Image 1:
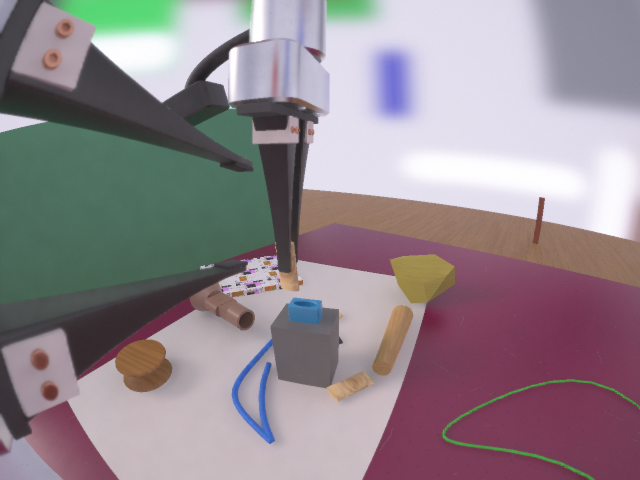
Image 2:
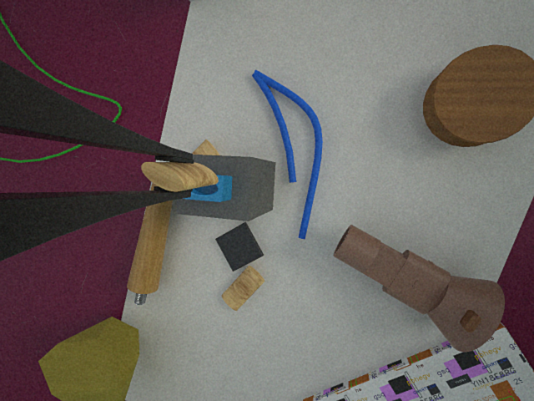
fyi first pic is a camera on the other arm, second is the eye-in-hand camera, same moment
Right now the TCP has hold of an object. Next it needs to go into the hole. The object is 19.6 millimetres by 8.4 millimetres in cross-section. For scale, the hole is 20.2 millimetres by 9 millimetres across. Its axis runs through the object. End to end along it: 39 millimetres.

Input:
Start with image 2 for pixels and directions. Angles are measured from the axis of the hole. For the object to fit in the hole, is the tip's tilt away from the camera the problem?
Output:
Yes
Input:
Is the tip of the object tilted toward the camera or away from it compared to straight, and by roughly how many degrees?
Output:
Away from the camera, 3.9°
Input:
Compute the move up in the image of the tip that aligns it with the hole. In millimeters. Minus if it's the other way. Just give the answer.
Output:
-8
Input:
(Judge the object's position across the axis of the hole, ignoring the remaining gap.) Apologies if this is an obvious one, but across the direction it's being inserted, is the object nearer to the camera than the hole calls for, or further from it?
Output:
nearer
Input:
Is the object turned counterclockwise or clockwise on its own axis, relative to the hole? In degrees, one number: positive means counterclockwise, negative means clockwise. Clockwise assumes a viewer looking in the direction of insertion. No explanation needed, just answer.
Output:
-24.1
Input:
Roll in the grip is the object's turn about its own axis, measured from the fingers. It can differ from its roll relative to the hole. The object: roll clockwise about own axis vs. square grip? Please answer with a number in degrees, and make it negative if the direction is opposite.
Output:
23.9
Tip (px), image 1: (290, 288)
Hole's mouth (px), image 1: (305, 303)
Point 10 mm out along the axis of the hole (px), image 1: (304, 293)
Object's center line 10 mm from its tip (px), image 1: (288, 276)
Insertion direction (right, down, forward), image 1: [0.03, 0.95, 0.30]
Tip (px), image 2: (202, 173)
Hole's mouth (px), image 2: (201, 187)
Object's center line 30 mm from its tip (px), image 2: (173, 175)
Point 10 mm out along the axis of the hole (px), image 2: (193, 188)
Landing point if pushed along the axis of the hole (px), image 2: (216, 173)
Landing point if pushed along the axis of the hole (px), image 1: (291, 307)
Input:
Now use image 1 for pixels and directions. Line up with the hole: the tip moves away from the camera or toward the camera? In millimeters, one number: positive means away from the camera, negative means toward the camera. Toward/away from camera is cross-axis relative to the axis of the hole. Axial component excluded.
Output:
5
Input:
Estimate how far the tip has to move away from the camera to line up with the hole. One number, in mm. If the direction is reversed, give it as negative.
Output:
5
